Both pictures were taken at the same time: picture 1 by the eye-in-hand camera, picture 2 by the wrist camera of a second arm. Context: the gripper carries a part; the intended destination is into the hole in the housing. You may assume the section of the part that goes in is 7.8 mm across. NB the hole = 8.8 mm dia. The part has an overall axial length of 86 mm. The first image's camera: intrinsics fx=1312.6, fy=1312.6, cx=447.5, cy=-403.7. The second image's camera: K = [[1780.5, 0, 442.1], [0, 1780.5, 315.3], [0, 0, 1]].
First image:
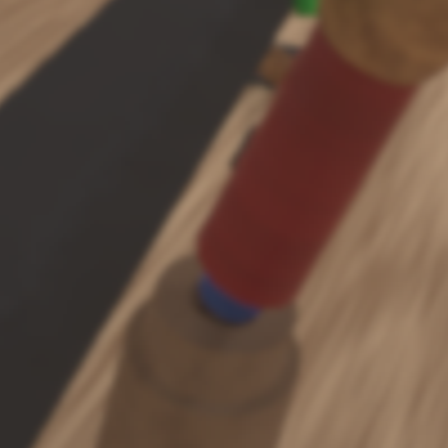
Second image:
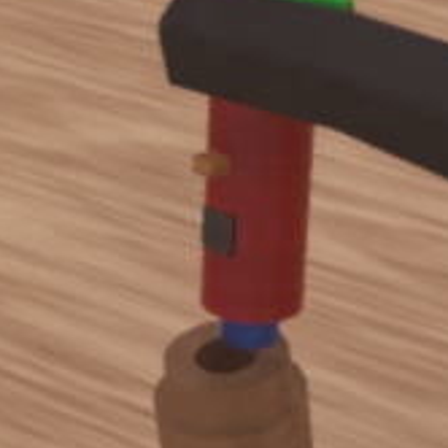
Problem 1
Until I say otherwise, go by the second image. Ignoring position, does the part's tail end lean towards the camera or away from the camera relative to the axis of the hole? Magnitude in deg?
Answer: Away, 11°
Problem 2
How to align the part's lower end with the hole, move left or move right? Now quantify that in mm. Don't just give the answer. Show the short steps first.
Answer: Tip at [250, 338], hole at [226, 354]
Gap along the axis ≈ 3.4 mm
Pushed straight in, it lands at [252, 359]
Its miss has a component of 25.0 px right
Scale that way ≈ 7.38 px/mm
Offset = 25.0 / 7.38 = 3.4 mm
So: Left, 3.4 mm
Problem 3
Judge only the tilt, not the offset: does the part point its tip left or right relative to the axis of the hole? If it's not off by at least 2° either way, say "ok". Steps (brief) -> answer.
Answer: Tip at [250, 338]
20 mm back along its center line: [257, 198]
If it were straight, that would be at [236, 211]
The difference has a component of 22.1 px right
At about 7.75 px/mm, that's 22.1 / 7.75 = 2.9 mm
Its tail end leans asin(2.9 / 20) = 8° that way, so its tip points left
So: Left
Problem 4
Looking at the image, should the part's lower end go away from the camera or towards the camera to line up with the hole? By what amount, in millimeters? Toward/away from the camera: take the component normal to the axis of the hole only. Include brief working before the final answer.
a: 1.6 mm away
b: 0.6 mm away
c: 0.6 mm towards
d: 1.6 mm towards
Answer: The second image: tip at [250, 338], hole at [226, 354]
The first image: tip at [229, 295], hole at [226, 299]
Let g be the gap along the axis, d the offset away from the second image's camera, and s the offset to the right in the second image
s ≈ 3.4 mm
In the second image it looks 1.8 mm out along the axis: 0.82 g + 0.58 d = 1.8
In the first image it looks 0.2 mm across the axis (right is positive): 0.88 d + 0.48 s = 0.2
Solving: g = 3.3 mm, d = -1.6 mm
So: a
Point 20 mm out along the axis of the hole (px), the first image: [268, 147]
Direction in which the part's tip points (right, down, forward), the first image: [-0.48, 0.87, 0.15]
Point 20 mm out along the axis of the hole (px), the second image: [212, 230]
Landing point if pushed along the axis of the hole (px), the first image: [222, 321]
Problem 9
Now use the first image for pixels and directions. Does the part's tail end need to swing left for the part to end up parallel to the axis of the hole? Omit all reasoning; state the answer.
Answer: Yes
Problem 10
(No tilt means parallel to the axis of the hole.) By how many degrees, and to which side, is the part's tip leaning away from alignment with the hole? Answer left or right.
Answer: 13 degrees, left
